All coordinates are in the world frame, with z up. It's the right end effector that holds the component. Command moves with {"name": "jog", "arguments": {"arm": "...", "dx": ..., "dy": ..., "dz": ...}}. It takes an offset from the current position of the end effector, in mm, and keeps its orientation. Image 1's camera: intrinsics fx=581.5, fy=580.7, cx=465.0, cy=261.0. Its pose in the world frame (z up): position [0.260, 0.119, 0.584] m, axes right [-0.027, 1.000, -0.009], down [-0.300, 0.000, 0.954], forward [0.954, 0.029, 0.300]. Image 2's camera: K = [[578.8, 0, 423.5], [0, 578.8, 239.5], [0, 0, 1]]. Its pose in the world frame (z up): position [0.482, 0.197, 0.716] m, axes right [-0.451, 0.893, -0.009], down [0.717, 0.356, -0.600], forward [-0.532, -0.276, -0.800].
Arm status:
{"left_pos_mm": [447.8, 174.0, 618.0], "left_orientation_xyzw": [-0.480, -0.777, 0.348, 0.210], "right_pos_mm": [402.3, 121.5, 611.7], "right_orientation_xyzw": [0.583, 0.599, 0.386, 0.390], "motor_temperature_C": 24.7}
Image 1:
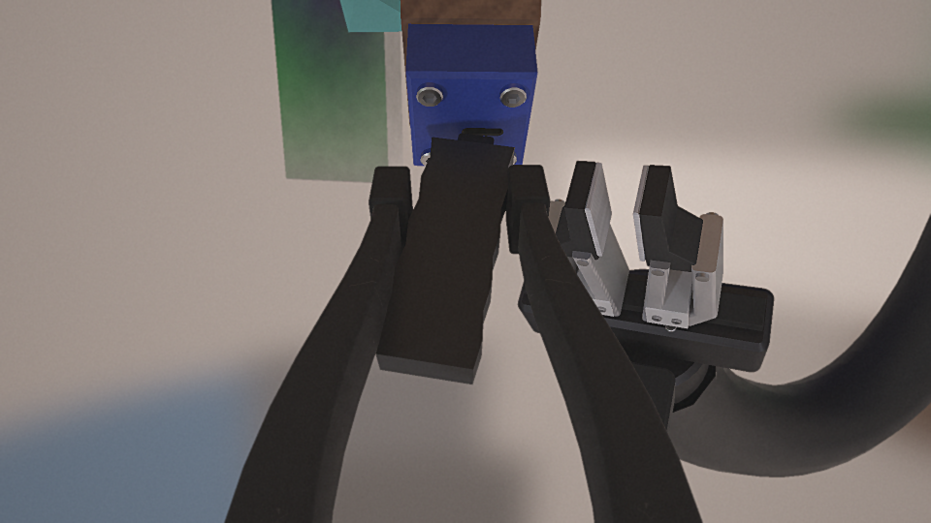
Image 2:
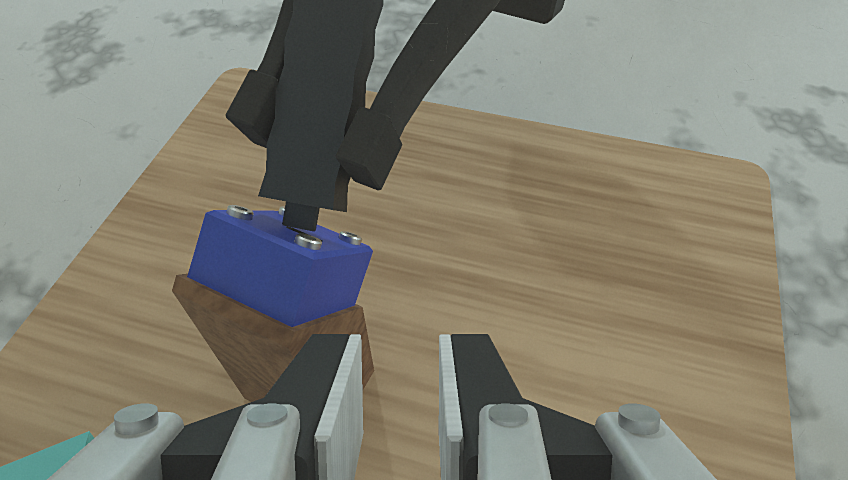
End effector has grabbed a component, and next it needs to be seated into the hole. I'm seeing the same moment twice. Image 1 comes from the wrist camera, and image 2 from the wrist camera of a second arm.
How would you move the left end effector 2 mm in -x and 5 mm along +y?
{"name": "jog", "arguments": {"arm": "left", "dx": -2.0, "dy": 5.0, "dz": 0.0}}
